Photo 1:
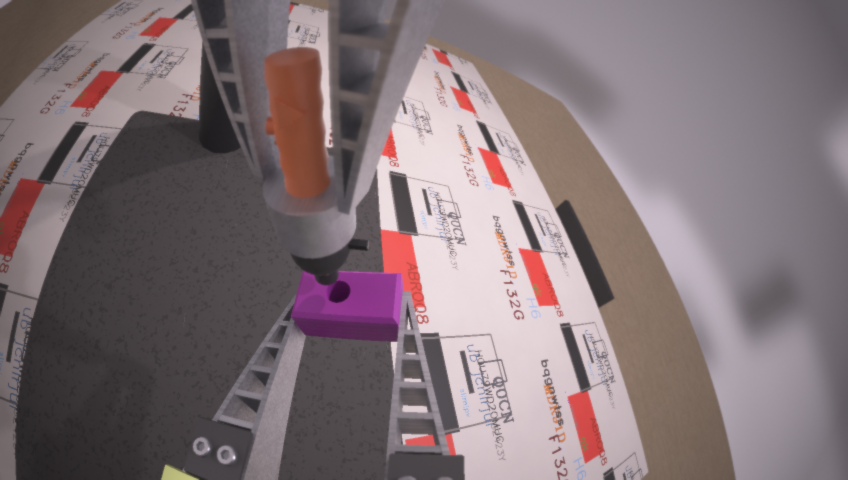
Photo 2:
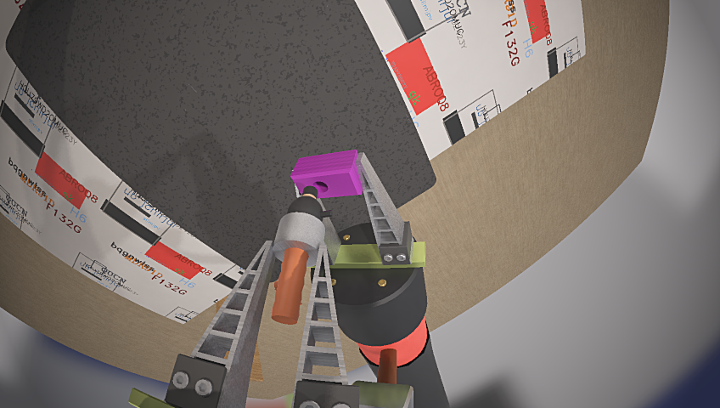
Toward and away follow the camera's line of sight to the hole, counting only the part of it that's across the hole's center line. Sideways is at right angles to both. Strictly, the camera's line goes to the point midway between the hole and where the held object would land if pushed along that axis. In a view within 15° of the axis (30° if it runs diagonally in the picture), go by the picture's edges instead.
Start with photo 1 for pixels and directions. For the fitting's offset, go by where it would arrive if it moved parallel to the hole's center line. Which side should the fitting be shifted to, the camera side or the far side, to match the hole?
The camera side, 3.7 mm.
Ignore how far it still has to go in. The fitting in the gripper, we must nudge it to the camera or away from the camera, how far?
To the camera, 3.7 mm.
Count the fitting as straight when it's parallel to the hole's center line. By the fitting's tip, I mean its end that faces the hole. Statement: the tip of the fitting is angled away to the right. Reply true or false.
false
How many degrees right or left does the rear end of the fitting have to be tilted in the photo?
6° left.
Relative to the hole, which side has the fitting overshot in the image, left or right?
Left
